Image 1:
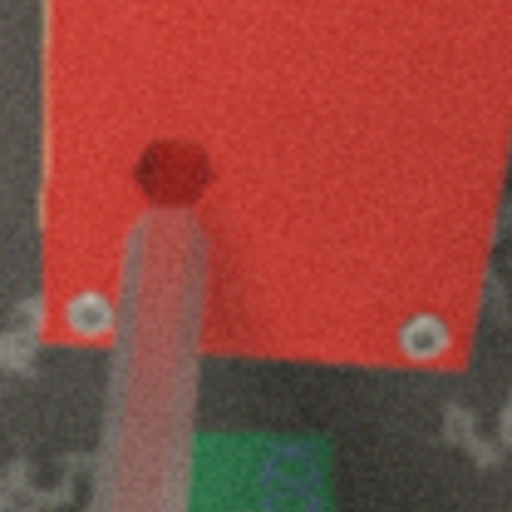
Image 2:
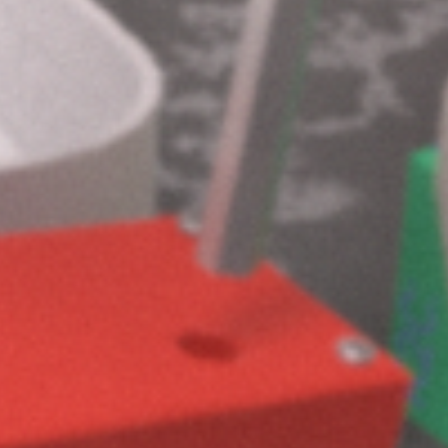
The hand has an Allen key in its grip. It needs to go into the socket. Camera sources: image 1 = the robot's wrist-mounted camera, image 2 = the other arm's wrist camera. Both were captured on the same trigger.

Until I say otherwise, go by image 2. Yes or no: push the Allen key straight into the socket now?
Yes. It's lined up and straight, so guide it straight in.
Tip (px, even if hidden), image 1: (168, 236)
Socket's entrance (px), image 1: (173, 177)
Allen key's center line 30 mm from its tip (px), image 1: (148, 423)
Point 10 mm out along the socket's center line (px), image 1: (168, 232)
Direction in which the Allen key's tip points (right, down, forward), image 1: [0.11, -0.72, 0.68]
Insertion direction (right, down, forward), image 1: [0.11, -0.72, 0.68]
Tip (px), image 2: (227, 267)
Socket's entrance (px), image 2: (210, 343)
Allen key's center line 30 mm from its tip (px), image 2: (277, 39)
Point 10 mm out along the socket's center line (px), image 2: (226, 271)
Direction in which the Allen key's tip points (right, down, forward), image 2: [-0.18, 0.89, 0.42]
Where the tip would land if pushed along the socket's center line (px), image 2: (210, 343)
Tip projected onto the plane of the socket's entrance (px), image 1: (174, 178)
